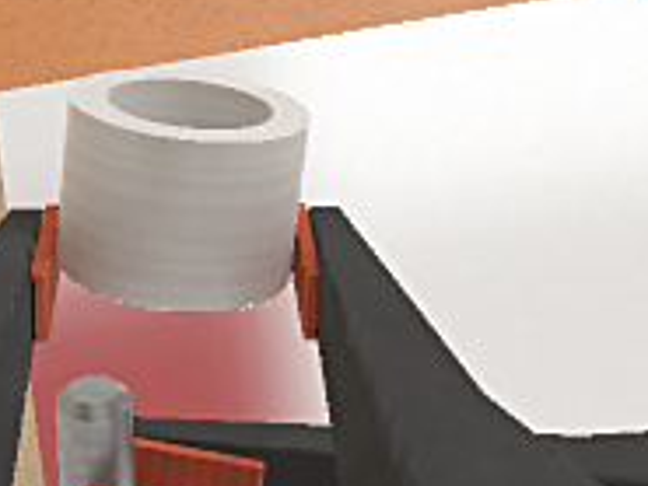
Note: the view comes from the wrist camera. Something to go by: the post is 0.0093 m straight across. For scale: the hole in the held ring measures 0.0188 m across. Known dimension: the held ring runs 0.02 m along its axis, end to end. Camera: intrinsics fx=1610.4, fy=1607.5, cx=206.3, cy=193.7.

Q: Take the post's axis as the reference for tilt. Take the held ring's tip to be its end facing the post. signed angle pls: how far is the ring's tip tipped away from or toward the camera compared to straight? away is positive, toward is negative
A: -7°

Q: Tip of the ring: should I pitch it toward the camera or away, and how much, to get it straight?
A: Away, 7°

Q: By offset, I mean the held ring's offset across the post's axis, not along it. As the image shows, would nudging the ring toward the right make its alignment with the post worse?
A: Yes

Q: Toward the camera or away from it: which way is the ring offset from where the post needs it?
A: Toward

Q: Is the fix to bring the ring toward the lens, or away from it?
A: Away from the lens, 1.3 mm.

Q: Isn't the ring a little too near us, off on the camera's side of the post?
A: Yes

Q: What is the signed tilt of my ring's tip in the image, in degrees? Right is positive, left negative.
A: -6°

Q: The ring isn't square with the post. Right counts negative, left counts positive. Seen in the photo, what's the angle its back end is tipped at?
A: -6°

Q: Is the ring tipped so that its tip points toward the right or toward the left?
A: Its tip points toward the left.
